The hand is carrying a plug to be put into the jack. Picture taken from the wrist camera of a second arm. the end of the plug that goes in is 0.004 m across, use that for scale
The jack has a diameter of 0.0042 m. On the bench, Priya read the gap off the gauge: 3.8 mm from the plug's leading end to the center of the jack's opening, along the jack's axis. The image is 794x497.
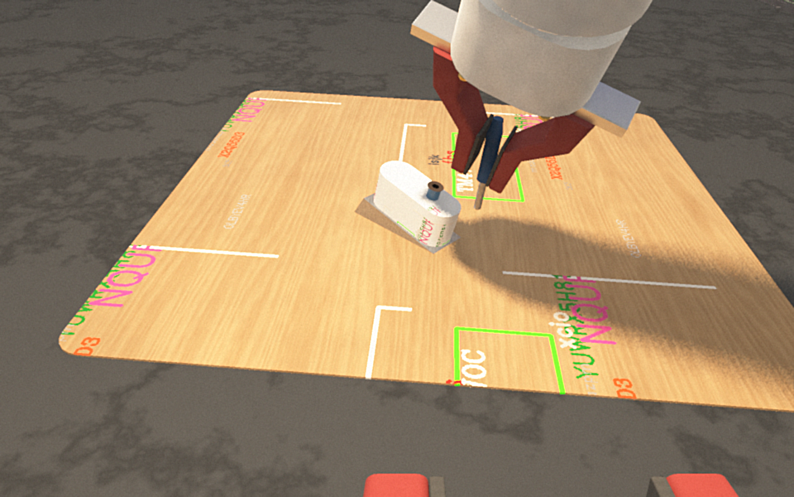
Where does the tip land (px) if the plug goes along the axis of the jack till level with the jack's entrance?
(475, 213)

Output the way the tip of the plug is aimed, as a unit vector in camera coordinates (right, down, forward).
[-0.11, 0.77, 0.63]

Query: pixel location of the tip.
(477, 208)

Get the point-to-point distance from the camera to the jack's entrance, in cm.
34.0 cm

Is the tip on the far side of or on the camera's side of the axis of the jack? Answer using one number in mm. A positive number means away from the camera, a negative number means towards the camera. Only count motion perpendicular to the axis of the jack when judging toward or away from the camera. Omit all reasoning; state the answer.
-12.6

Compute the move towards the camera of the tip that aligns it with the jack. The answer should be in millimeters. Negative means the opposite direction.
-12.6

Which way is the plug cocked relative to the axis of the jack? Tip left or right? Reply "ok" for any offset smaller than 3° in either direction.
Right

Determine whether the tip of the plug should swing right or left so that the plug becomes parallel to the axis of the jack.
Left

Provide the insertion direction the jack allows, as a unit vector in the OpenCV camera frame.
[-0.20, 0.72, 0.66]

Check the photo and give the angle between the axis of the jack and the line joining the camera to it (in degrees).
55

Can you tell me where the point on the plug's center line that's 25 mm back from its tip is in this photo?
(486, 167)
